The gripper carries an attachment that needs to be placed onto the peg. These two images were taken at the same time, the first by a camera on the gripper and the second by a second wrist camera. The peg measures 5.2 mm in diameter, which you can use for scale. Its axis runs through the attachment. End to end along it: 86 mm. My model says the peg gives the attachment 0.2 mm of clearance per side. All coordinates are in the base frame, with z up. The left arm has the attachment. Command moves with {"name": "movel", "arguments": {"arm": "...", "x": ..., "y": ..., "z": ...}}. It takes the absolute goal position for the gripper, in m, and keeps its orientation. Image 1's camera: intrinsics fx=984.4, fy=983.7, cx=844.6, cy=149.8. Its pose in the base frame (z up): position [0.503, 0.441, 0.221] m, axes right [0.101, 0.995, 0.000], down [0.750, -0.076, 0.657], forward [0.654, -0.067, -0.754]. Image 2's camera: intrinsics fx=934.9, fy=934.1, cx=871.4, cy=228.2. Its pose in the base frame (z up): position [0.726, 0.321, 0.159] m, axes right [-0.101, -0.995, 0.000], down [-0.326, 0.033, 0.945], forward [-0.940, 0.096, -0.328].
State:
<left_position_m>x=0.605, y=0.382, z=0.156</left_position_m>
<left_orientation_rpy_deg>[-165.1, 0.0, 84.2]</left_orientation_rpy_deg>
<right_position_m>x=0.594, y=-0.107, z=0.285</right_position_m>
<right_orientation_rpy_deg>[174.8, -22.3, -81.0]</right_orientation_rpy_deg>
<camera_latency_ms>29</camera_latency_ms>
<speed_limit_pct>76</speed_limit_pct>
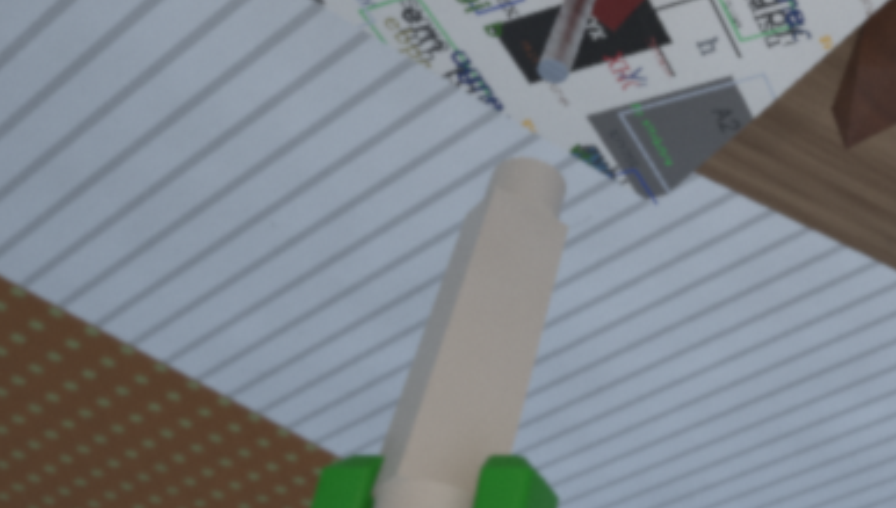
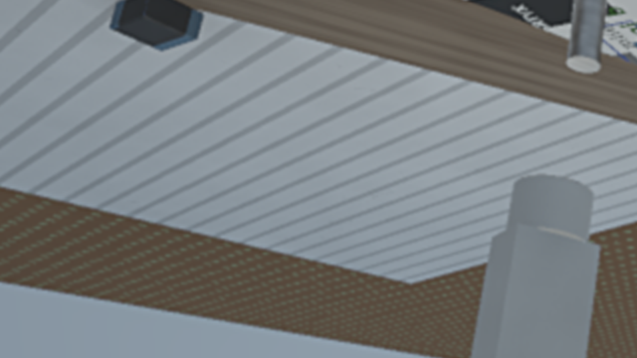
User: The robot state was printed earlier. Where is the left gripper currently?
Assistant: x=0.605, y=0.382, z=0.156
